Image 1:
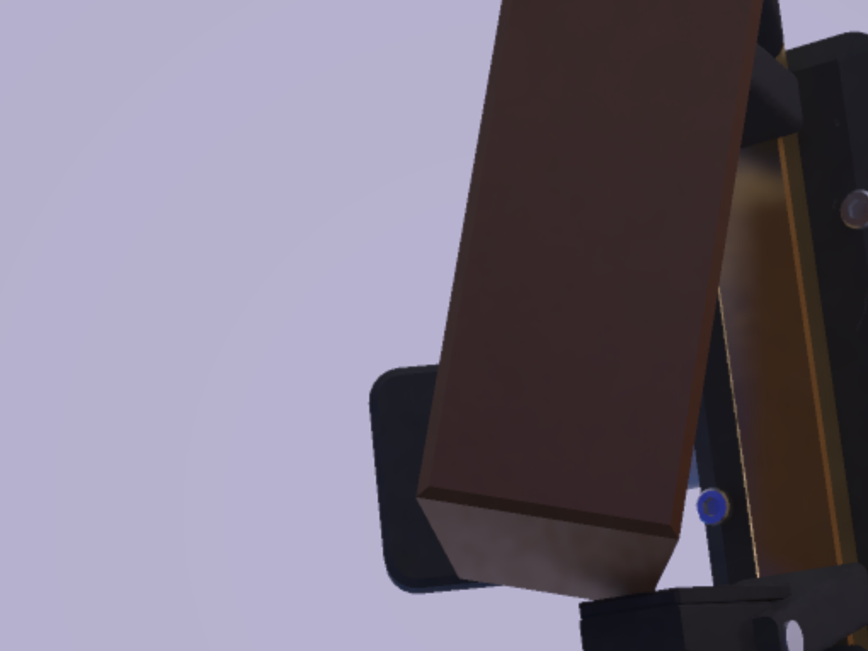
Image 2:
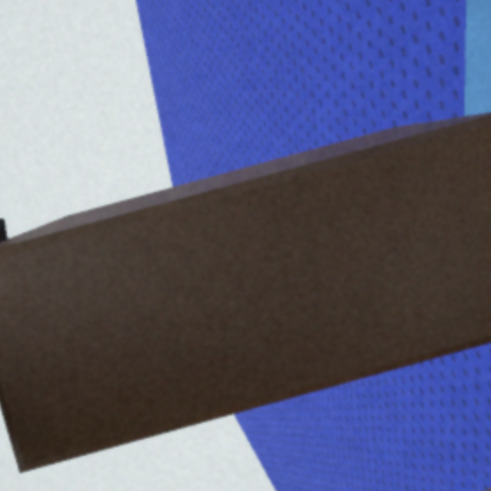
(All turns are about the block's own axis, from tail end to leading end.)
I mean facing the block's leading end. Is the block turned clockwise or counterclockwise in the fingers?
Clockwise

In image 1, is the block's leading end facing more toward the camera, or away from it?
Toward

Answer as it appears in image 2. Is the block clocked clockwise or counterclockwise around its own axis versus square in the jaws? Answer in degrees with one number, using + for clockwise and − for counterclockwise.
-16

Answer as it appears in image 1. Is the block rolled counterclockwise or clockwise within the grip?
Clockwise

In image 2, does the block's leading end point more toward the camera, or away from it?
Away

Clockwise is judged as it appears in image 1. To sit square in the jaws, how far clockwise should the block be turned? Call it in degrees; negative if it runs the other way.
-16
